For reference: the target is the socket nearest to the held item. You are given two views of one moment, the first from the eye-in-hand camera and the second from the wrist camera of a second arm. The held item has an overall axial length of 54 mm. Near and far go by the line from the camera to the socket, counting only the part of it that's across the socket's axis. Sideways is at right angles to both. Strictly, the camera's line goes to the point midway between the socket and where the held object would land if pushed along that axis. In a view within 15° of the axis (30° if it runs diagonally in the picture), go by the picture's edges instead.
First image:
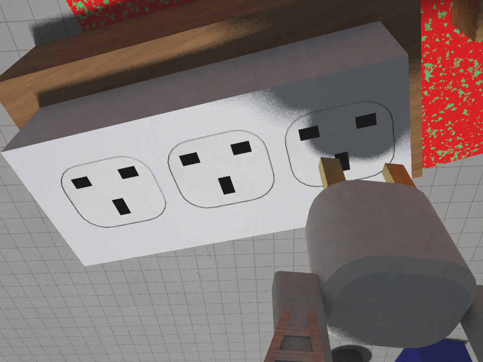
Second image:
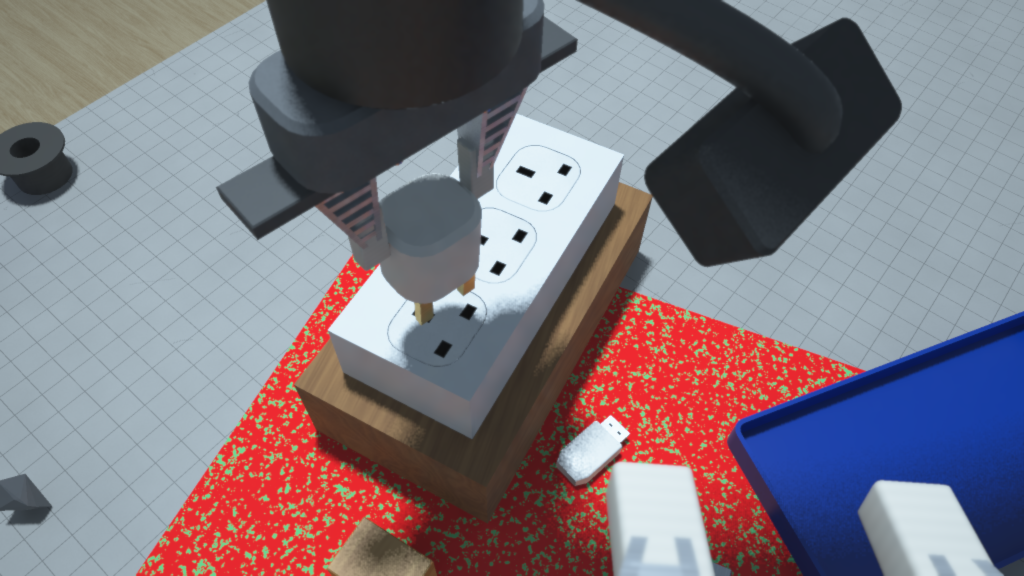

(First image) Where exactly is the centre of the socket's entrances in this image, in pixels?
(340, 147)
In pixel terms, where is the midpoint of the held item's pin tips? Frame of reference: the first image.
(353, 187)
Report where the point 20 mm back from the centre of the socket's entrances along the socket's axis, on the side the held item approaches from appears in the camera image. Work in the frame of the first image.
(349, 177)
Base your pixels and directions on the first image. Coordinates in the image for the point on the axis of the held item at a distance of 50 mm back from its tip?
(392, 300)
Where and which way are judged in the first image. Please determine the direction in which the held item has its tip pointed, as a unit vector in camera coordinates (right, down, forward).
[0.03, -0.55, 0.83]
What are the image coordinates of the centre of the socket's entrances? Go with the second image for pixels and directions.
(437, 321)
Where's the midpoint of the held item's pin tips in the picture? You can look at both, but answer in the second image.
(431, 289)
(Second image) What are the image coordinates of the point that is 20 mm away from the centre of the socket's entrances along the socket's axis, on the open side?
(434, 296)
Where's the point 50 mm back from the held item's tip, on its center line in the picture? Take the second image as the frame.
(428, 215)
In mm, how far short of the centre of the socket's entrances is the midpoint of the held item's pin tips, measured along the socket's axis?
25.0 mm
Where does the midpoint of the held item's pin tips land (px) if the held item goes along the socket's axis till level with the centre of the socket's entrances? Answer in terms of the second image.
(435, 320)
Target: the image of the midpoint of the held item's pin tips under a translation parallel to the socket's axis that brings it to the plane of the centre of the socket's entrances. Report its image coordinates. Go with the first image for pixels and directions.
(341, 149)
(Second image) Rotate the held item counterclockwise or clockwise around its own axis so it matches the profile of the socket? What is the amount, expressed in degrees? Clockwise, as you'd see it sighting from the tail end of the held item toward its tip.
counterclockwise, 20°
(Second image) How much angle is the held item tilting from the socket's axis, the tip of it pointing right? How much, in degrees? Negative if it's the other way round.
-3
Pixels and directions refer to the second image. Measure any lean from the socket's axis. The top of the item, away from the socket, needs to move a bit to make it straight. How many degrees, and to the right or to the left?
3° to the left
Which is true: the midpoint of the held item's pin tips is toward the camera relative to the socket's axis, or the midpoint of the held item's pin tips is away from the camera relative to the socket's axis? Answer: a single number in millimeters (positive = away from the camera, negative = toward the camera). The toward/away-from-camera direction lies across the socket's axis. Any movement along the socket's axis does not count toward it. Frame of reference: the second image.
0.5
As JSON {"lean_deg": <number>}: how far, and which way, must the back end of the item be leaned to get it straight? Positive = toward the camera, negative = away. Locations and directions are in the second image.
{"lean_deg": -2}
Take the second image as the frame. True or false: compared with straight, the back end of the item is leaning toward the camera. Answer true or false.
true
